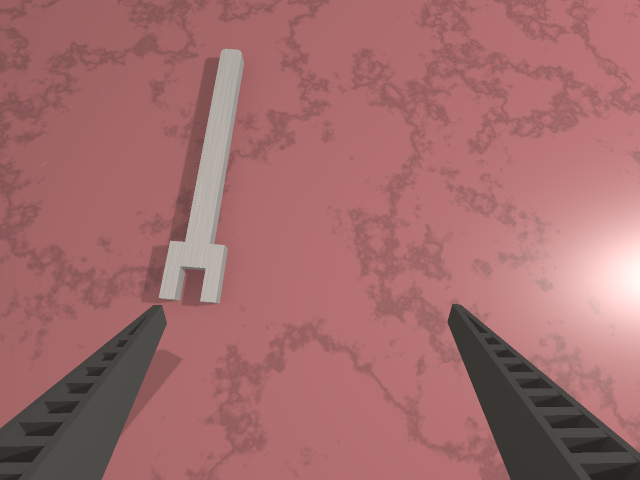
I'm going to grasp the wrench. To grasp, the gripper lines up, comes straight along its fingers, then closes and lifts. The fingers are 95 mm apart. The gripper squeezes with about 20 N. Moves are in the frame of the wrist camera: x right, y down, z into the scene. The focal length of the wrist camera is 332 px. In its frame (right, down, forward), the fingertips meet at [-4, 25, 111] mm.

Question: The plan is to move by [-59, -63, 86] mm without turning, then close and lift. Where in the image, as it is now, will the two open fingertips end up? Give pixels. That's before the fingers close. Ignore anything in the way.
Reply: [133, 175] and [295, 176]

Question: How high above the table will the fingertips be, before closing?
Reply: 10 mm

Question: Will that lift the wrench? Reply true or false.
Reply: true

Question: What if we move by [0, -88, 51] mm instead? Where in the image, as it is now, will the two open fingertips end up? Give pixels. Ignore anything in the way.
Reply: [214, 107] and [409, 110]

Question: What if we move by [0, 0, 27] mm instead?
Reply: [195, 299] and [424, 298]
